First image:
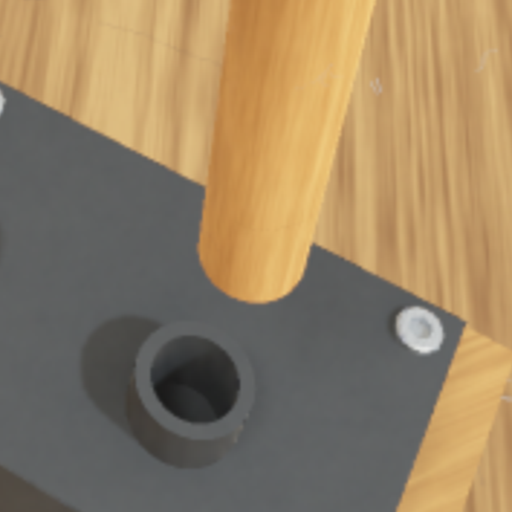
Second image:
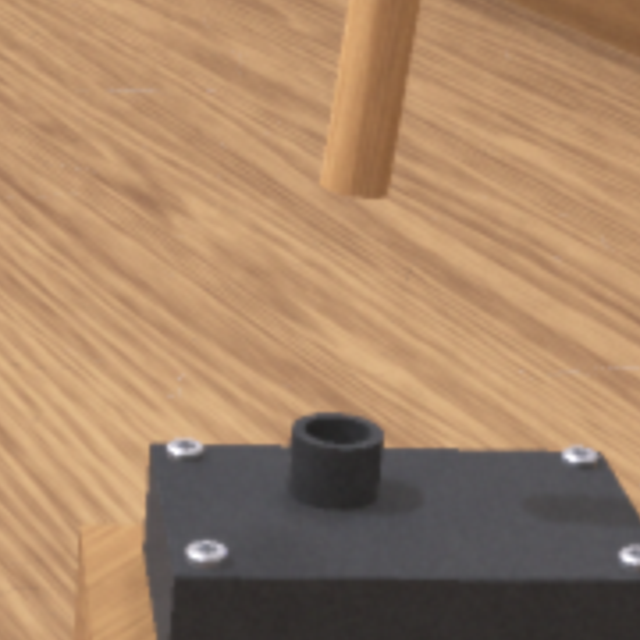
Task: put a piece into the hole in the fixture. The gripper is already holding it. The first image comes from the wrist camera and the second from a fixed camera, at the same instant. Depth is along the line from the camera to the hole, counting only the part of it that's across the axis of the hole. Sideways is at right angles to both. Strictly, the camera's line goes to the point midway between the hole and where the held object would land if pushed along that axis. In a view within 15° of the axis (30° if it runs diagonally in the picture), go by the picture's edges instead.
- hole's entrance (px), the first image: [195, 378]
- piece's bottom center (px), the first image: [251, 252]
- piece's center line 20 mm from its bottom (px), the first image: [269, 161]
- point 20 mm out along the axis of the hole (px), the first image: [220, 315]
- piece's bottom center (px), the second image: [354, 189]
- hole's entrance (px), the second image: [338, 430]
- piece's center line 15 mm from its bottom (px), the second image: [369, 98]
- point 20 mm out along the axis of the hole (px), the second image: [348, 317]
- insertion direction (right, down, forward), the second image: [-0.10, 0.94, 0.31]
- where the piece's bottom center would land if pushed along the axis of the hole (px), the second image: [331, 425]
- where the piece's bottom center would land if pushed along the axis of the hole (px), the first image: [194, 394]
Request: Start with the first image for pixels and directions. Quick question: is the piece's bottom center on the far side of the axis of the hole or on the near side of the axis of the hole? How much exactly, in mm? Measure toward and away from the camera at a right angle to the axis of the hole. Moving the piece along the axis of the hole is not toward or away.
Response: 1.9 mm to the near side
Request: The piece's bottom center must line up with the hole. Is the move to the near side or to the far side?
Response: far side
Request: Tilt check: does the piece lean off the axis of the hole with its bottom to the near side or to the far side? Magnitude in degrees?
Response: 3° to the far side
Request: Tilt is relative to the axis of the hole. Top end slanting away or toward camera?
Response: toward
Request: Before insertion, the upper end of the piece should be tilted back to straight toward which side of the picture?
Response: Right
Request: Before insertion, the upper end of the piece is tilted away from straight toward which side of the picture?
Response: Left
